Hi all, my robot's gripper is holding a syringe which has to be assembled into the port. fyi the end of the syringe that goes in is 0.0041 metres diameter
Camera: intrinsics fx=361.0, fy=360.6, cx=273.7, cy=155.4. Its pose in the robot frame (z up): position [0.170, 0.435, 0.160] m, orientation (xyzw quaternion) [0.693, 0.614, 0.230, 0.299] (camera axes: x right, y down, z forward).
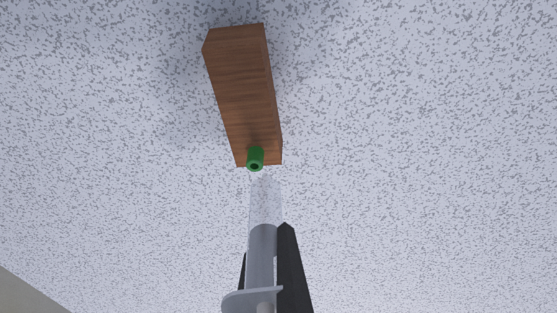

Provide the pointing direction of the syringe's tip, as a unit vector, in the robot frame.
[0.21, -0.10, -0.97]
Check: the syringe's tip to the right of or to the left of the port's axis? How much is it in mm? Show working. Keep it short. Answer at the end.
Tip at (265, 175), port at (254, 166)
Gap along the axis ≈ 7.7 mm
Pushed straight in, it lands at (266, 164)
Its miss has a component of 11.9 px to the right
Scale that way ≈ 1.95 px/mm
Offset = 11.9 / 1.95 = 6.1 mm
Answer: Right, 6.1 mm
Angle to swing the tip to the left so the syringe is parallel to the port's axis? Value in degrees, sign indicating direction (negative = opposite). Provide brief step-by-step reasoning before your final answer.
Tip at (265, 175)
50 mm back along its center line: (265, 250)
If it were straight, that would be at (257, 268)
The difference has a component of 6.0 px to the right
At about 2.59 px/mm, that's 6.0 / 2.59 = 2.3 mm
Its tail end leans asin(2.3 / 50) = 3° that way, so its tip points to the left
Answer: -3
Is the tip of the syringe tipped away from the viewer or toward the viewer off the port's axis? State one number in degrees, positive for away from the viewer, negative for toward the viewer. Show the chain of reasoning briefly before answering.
If it were straight, the syringe would be seen about 48° from end-on
It's seen about 35° from end-on
Its tail end leans 48 - 35 = 13° toward the viewer, so its tip points away from the viewer
Answer: 13
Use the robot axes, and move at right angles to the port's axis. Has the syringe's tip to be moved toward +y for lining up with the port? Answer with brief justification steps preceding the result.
Move to the right ≈ -6.1 mm, along [0.24, 0.97, 0.00]
Move away from the viewer ≈ 2.5 mm, along [0.97, -0.24, 0.00]
y: -6.1 × 0.97 + 2.5 × -0.24 = -6.5 mm
Answer: No
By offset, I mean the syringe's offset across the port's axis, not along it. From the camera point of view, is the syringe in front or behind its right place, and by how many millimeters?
In front, 2.5 mm
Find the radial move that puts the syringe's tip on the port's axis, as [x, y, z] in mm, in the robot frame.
[1.0, -6.5, 0.0]
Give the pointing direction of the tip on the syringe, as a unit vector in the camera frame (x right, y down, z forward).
[-0.02, -0.53, 0.85]
